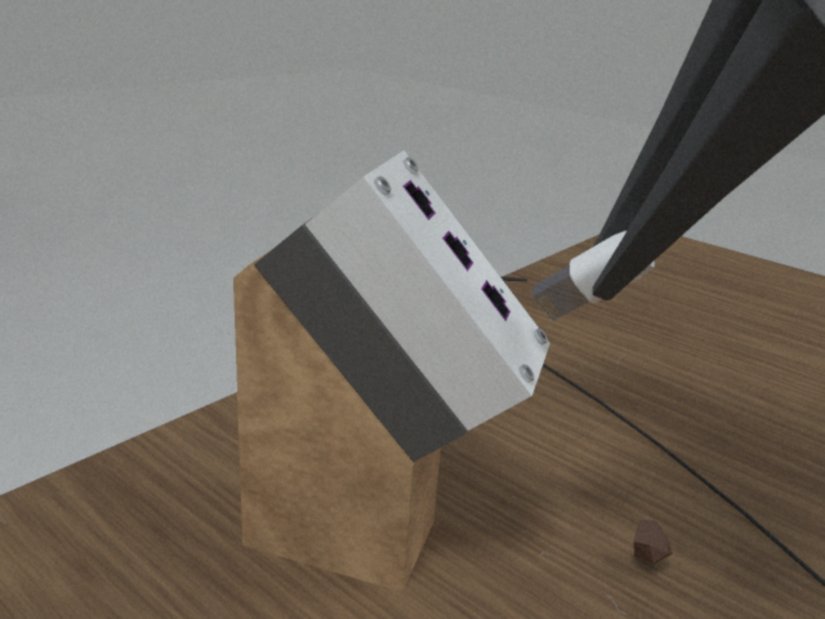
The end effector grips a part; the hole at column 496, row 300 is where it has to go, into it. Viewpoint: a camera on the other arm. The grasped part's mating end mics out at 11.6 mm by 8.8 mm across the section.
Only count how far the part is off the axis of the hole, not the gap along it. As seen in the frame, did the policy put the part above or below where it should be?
Below

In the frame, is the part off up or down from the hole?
down

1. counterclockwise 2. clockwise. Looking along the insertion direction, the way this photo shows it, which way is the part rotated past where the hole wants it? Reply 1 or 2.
1

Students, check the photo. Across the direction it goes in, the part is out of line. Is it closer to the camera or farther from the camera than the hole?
Farther

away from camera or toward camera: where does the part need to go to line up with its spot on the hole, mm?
toward camera, 2.5 mm

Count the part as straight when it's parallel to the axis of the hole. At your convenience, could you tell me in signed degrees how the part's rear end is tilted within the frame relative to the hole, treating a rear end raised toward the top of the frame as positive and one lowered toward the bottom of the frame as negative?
-2.2°

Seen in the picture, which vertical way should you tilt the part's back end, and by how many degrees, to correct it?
Up, 2.2°

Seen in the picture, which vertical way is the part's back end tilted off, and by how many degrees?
Down, 2.2°
